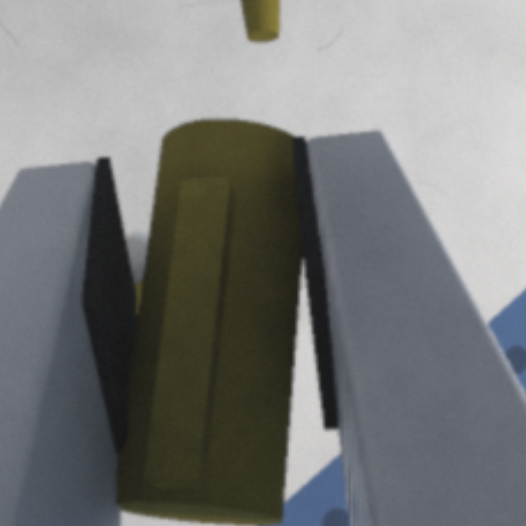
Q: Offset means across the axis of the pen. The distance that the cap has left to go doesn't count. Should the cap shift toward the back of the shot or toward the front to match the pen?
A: Toward the front
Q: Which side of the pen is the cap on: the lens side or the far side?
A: the far side
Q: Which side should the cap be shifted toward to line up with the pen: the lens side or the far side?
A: the lens side
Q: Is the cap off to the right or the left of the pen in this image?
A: The left
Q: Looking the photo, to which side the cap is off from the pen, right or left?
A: Left
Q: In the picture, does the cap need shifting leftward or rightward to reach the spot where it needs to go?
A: It needs shifting rightward.
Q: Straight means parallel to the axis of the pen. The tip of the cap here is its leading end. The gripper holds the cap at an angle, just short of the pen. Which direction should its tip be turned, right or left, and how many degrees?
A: Left, 9 degrees
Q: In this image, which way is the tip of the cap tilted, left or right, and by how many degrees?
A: Right, 9 degrees
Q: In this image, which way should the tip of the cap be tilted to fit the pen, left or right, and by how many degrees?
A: Left, 9 degrees
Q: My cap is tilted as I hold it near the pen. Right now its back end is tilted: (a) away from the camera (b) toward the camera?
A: b
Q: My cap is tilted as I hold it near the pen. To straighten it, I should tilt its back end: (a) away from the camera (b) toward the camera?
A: a
